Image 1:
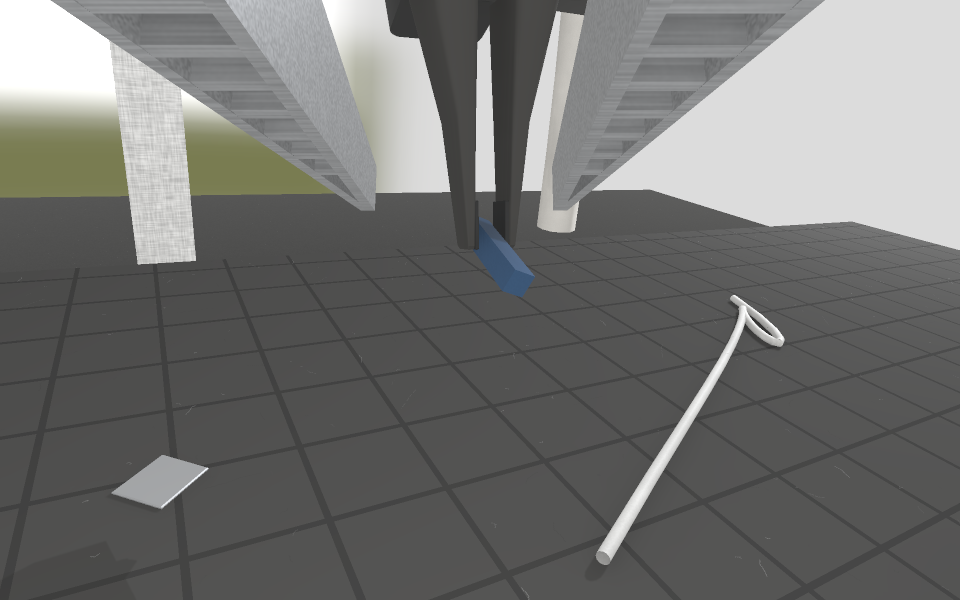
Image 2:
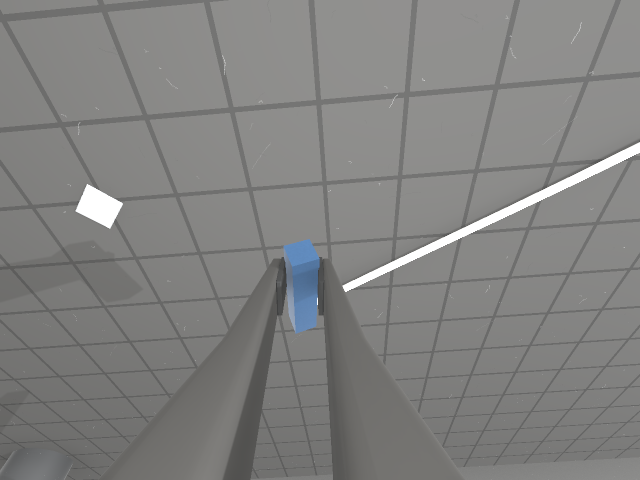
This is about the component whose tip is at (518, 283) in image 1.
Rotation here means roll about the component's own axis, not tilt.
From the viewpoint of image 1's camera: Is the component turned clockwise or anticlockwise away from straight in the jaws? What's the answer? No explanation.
clockwise
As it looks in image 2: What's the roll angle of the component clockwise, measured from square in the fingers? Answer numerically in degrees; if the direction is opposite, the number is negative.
-21
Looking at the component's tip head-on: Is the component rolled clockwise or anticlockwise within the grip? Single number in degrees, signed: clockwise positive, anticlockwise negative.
21
